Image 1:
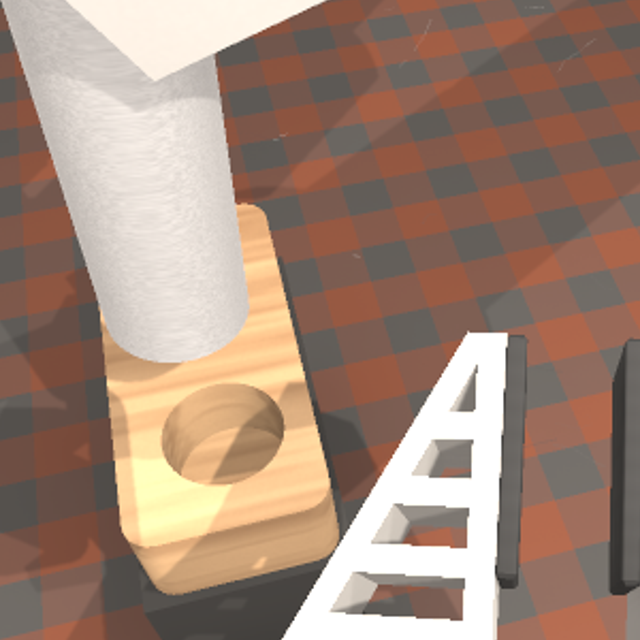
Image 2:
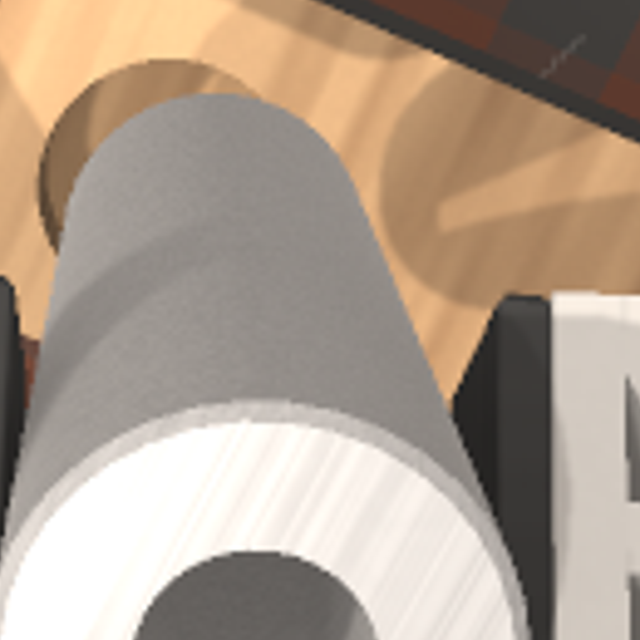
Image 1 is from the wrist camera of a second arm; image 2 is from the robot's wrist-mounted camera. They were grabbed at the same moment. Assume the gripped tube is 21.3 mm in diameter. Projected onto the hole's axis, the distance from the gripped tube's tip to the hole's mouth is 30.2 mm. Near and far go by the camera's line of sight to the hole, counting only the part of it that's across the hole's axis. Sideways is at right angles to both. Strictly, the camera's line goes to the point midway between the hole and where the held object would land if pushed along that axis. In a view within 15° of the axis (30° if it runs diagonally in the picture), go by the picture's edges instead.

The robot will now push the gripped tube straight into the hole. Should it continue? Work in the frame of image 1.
No. Tilt the gripped tube's tail end 4° left, pivoting on its tip. Move the gripped tube 3 mm closer to the camera. Then guide it straight in.
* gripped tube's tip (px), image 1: [178, 308]
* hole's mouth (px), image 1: [223, 432]
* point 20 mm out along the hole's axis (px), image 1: [199, 364]
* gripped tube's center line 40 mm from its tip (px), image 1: [125, 77]
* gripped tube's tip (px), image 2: [212, 242]
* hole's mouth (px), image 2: [166, 188]
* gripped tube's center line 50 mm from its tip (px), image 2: [232, 442]
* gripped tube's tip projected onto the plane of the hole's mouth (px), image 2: [206, 196]
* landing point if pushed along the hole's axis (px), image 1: [216, 418]
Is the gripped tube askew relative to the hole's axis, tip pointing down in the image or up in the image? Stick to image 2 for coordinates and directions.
up
